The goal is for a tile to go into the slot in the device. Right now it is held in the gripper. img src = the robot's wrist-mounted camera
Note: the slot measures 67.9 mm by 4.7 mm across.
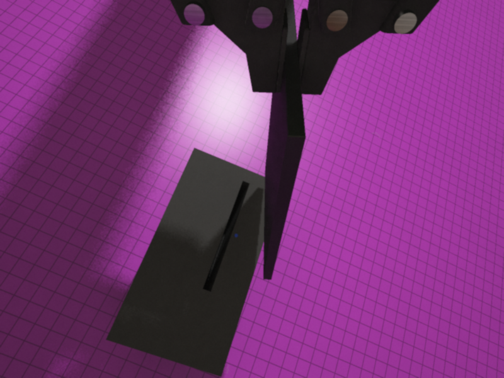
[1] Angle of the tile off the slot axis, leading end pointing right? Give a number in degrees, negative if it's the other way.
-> +12
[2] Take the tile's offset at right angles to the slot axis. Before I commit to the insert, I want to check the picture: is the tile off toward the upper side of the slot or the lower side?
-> It's off toward the upper side in the picture.
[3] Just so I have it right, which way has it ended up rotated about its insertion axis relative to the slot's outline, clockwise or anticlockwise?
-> Anticlockwise
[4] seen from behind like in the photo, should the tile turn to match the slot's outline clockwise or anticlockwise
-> clockwise
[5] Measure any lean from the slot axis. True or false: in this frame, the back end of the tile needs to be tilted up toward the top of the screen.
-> False
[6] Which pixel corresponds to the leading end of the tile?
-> (267, 218)
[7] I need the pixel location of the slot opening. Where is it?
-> (227, 232)
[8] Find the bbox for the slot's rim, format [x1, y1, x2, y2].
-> [202, 180, 249, 291]
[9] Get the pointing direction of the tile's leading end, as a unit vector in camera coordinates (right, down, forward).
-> [-0.02, 0.56, 0.83]
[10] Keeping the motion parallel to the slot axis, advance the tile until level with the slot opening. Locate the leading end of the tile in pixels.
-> (258, 224)
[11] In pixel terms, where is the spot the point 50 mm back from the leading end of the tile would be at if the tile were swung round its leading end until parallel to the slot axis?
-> (304, 191)
